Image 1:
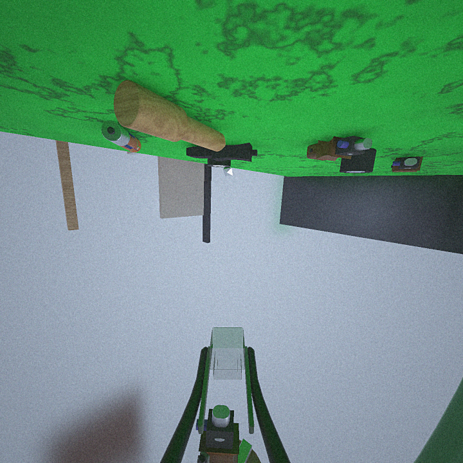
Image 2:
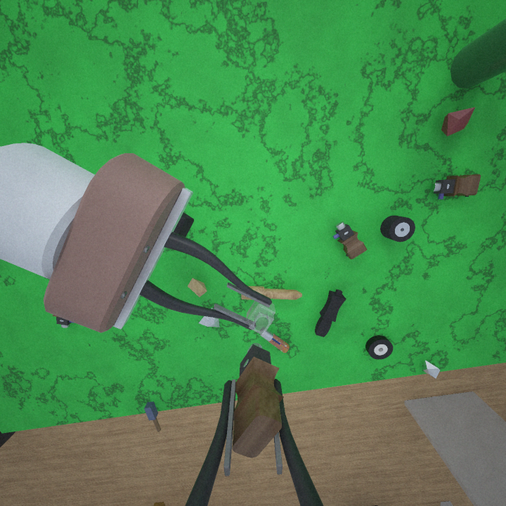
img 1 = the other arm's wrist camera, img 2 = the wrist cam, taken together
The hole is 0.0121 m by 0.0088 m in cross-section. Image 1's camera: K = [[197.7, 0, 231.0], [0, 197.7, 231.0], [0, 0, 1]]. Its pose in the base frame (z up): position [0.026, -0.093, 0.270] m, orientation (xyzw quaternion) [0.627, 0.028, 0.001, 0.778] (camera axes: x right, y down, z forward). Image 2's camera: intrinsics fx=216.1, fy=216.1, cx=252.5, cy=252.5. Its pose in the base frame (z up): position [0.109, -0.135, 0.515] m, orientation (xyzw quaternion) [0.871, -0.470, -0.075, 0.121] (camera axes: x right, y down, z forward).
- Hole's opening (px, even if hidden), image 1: (227,370)
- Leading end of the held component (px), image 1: (221,411)
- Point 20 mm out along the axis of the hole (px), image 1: (227,396)
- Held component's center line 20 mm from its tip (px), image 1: (219,435)
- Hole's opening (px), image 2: (261,323)
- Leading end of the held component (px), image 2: (254,349)
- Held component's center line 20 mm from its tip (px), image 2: (255,376)
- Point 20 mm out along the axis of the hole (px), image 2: (262,341)
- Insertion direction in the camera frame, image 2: [-0.01, -0.25, 0.97]
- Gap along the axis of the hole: 26 mm
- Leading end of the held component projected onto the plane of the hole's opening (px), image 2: (254,325)
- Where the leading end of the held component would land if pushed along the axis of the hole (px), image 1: (220,376)

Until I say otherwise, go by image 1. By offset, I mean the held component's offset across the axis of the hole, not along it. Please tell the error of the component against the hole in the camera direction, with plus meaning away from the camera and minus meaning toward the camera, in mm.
-4 mm

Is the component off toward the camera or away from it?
toward

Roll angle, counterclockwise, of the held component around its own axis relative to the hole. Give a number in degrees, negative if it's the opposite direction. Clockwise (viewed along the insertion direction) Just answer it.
2

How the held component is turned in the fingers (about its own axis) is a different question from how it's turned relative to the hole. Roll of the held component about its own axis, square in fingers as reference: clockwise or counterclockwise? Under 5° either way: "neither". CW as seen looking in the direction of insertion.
Clockwise

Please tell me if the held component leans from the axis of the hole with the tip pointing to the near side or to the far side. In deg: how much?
2° to the near side
